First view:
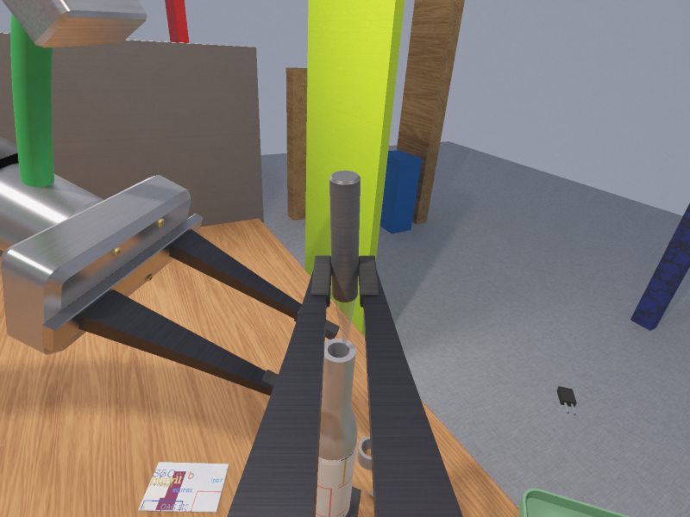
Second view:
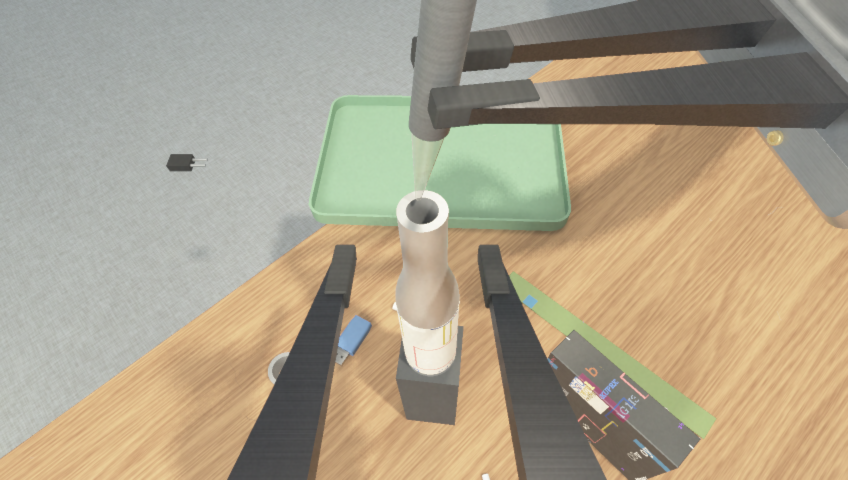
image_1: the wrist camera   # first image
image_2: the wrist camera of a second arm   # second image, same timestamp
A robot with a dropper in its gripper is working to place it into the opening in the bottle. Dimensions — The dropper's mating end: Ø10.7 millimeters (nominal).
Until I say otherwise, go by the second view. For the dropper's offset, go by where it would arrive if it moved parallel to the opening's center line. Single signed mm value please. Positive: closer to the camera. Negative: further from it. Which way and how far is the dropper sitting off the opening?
-3
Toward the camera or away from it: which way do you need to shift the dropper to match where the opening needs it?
Toward
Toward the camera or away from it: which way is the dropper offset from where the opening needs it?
Away
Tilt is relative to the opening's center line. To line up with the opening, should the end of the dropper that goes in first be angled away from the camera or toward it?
toward
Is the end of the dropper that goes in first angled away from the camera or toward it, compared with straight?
away
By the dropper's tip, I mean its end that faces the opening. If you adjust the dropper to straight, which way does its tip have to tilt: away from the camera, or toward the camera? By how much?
Toward the camera, 2 degrees
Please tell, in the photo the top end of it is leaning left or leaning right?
right
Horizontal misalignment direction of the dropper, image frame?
left
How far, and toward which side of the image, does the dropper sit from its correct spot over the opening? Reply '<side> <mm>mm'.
left 1mm
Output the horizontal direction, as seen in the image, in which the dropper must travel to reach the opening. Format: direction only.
right
